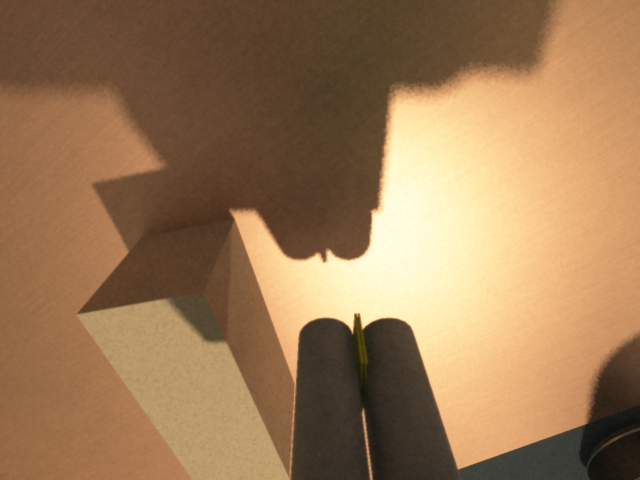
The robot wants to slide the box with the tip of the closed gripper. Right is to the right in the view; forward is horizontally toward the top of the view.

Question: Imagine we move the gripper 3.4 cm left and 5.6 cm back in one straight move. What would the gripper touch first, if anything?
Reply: The box

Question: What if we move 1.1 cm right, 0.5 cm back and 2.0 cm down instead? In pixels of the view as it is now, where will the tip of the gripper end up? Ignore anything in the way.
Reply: (385, 306)

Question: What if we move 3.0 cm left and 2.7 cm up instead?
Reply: (209, 450)

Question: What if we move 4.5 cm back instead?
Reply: (348, 448)
